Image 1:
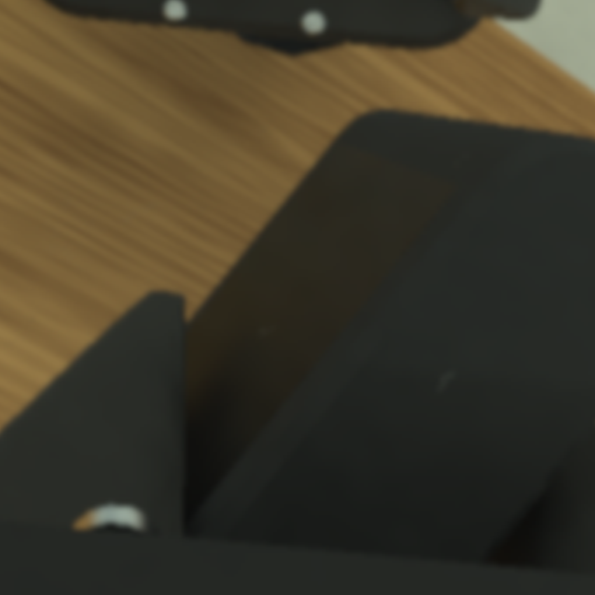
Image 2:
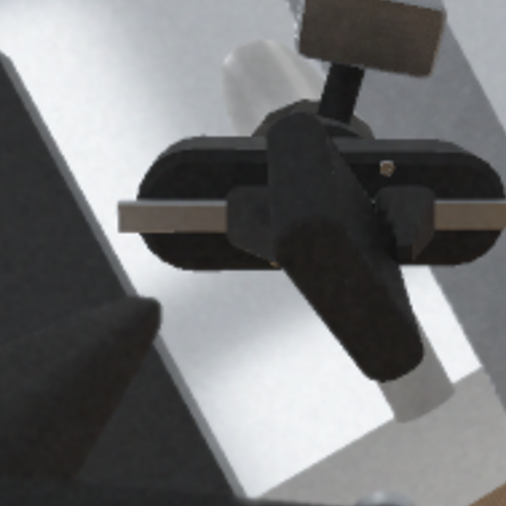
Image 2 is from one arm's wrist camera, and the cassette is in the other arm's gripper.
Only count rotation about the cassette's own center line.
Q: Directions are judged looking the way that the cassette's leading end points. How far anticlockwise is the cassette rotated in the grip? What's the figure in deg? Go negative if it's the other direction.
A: -32
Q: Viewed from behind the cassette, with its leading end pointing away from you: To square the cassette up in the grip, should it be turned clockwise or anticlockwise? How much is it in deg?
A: 32° anticlockwise
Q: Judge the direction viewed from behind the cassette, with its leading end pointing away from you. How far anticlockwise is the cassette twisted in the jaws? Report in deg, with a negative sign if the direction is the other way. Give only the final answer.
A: -32
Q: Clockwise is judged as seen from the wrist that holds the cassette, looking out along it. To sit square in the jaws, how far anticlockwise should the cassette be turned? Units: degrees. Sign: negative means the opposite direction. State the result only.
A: 32
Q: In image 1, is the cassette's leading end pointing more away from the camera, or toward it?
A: away
